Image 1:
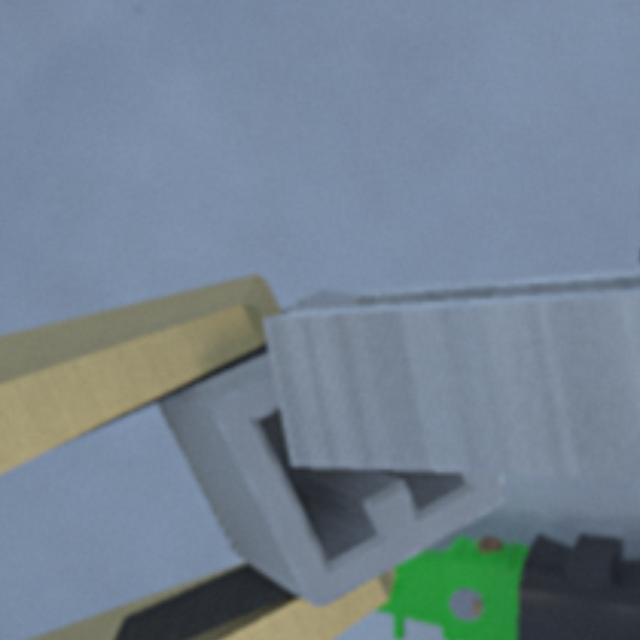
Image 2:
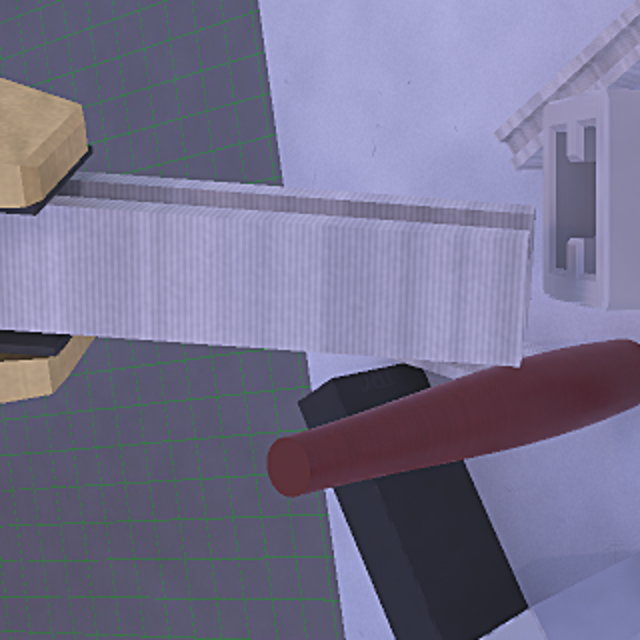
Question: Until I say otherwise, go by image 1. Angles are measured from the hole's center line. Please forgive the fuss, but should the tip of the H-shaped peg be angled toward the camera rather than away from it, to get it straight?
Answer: No
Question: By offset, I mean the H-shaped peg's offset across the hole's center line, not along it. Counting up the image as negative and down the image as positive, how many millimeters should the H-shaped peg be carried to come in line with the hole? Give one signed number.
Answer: +6.0 mm
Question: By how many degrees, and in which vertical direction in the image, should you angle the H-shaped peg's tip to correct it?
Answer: 10° up
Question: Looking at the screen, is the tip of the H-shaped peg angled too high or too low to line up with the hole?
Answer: Too low
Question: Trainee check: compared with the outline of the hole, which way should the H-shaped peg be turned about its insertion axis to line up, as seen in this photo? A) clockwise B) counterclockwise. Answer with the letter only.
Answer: B
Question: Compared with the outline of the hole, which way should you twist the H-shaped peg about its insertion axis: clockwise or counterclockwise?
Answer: Twist it counterclockwise.
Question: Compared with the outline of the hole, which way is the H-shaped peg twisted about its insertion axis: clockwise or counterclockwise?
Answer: It's twisted clockwise.
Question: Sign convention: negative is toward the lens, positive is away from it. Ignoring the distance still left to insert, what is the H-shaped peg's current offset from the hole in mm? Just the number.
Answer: -6.3
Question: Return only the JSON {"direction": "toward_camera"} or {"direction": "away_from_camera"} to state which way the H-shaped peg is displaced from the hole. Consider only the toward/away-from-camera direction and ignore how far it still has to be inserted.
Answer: {"direction": "toward_camera"}
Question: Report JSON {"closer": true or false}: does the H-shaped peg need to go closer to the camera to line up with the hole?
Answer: {"closer": false}
